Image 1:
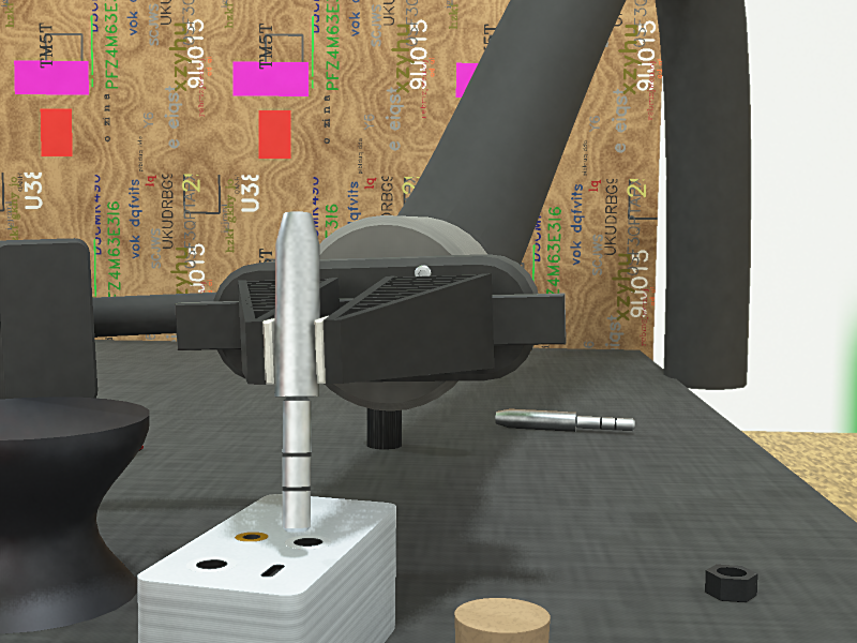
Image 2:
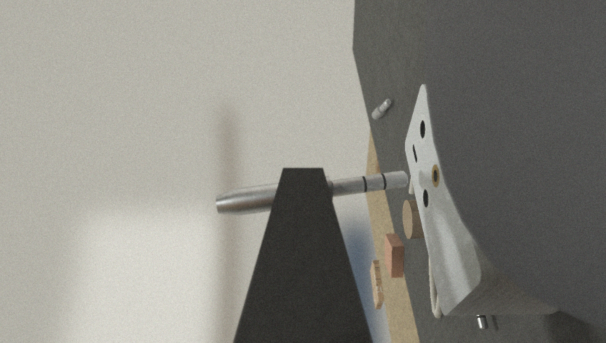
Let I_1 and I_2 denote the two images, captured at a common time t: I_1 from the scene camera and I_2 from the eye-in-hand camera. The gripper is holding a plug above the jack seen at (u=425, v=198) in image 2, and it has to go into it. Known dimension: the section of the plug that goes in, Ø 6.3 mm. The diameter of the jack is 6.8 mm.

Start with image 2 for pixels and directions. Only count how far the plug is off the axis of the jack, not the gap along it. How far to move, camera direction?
6.0 mm toward the camera.
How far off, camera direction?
6.0 mm too far from the camera.
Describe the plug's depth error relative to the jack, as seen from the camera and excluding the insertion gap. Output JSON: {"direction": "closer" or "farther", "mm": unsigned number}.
{"direction": "farther", "mm": 6.0}
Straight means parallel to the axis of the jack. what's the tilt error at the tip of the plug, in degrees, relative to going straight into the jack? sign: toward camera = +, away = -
-9°
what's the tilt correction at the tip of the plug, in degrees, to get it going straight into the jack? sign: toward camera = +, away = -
+9°
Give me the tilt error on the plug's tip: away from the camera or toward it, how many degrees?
Away from the camera, 9°
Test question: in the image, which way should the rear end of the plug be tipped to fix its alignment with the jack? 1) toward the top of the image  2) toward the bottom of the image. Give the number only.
1
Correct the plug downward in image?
Yes
